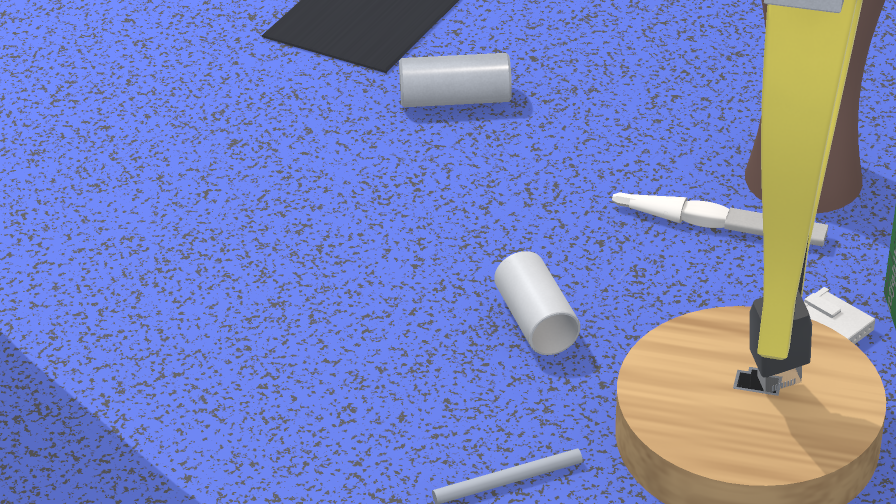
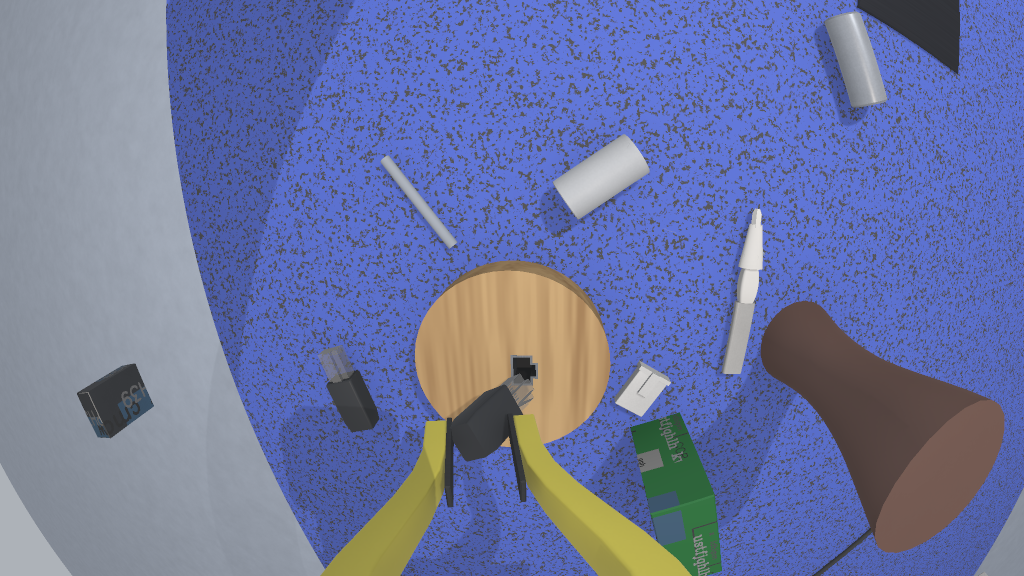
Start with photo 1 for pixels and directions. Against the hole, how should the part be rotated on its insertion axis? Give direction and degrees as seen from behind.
Clockwise 30°
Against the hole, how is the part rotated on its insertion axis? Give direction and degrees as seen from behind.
Anticlockwise 30°
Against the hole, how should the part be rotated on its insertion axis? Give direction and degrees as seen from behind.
Clockwise 30°
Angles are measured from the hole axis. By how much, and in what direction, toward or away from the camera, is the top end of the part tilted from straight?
20° toward the camera
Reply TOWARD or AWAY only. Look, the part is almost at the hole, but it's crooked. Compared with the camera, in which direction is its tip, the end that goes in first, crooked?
AWAY
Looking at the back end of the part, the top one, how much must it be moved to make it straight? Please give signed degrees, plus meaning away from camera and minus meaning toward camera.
+20°
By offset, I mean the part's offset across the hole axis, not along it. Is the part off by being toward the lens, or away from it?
Toward the lens, 0.8 mm.
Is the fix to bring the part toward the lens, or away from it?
Away from the lens, 0.8 mm.
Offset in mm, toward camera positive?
0.8 mm
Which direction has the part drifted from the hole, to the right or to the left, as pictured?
It has drifted to the right.
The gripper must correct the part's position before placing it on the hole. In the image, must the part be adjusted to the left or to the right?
To the left
